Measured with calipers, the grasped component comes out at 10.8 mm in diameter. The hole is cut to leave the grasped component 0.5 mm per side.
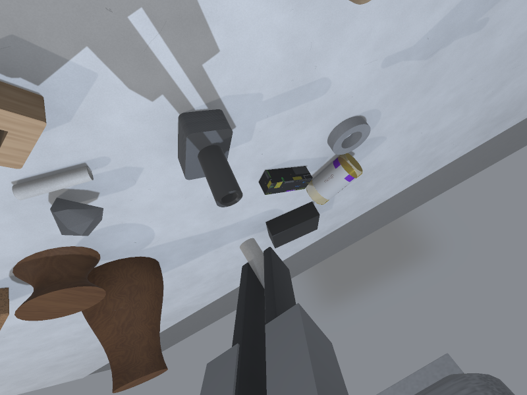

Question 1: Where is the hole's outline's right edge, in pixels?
(237, 195)

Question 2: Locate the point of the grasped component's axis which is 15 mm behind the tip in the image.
(259, 263)

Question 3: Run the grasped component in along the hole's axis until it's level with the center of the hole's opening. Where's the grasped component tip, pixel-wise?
(228, 199)

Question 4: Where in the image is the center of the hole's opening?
(229, 199)

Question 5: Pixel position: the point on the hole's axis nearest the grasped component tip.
(248, 242)

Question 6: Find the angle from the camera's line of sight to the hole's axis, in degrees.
60.7°

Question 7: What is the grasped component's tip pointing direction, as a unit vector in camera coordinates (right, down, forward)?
[-0.52, -0.74, 0.43]

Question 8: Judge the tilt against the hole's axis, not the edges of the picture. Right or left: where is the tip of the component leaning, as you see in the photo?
left

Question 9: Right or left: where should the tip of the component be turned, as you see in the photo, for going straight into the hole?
right

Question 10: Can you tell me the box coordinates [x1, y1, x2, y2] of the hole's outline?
[221, 193, 237, 204]

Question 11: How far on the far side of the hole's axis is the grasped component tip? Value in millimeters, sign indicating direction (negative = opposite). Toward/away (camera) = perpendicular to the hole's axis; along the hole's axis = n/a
-0.3

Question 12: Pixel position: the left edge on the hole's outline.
(221, 202)
